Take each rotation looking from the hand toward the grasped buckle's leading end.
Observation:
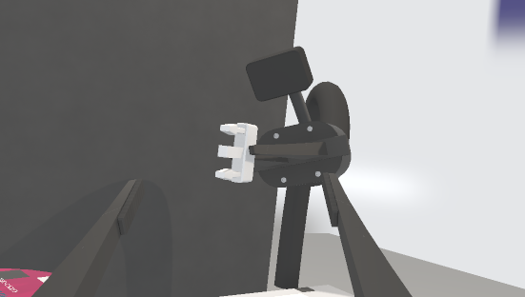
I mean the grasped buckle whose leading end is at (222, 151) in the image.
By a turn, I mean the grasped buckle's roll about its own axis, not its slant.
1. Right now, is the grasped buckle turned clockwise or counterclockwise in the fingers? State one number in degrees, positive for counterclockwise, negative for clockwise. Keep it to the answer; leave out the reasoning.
16
